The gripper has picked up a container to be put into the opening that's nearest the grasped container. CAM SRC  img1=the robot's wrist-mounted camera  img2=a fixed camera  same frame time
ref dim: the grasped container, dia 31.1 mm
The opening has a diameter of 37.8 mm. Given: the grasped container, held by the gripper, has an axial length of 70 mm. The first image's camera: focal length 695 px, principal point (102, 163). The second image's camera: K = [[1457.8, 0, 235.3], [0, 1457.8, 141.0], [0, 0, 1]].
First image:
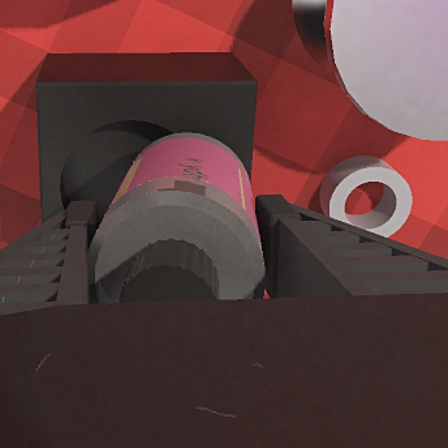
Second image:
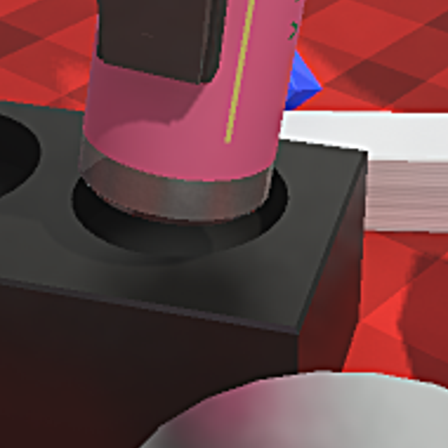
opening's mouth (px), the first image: (130, 188)
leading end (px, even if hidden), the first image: (187, 192)
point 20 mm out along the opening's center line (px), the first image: (133, 219)
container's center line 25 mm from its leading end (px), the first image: (182, 222)
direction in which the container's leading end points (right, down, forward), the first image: [0.16, -0.22, 0.96]
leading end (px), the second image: (172, 186)
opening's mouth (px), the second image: (180, 194)
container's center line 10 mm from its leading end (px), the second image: (181, 130)
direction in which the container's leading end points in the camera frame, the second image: [-0.16, 0.91, 0.39]
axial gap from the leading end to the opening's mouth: 10.5 mm
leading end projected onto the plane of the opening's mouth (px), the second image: (173, 240)
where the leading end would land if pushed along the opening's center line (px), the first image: (182, 177)
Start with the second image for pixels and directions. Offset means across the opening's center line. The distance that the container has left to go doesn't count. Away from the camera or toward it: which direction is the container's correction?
Away from the camera.
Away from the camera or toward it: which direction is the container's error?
Toward the camera.
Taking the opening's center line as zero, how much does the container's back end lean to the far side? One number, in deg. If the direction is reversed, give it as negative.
6
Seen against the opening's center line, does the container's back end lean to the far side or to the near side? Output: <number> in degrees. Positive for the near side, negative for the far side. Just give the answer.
-6
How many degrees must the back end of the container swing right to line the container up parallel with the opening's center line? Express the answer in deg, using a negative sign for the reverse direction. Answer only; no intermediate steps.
-9
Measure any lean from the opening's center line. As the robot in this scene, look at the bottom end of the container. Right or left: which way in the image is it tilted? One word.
left
